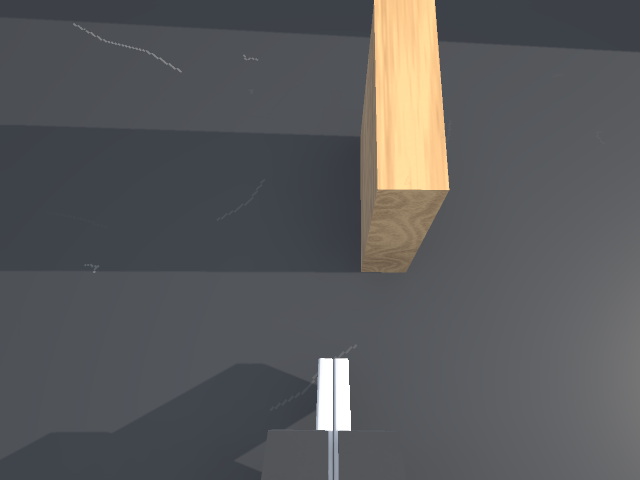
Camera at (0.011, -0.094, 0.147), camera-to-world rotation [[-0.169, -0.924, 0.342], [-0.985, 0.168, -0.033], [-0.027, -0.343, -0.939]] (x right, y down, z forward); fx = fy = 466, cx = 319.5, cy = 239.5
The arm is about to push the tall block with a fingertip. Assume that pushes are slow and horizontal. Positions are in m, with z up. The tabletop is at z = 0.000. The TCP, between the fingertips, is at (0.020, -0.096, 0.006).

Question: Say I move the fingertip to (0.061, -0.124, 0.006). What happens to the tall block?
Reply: It slides, and turns counterclockwise by about 5° (seen from above).
